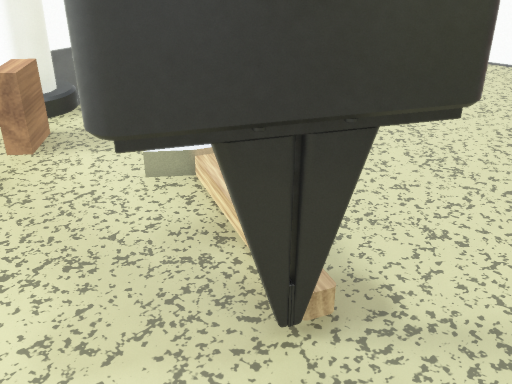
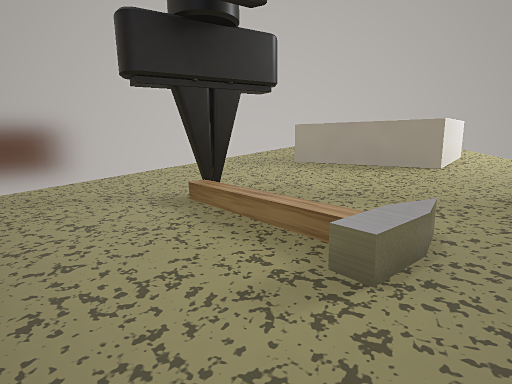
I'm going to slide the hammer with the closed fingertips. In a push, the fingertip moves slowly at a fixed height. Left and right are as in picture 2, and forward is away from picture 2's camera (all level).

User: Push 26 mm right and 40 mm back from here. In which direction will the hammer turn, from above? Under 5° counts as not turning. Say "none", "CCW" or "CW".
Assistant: none
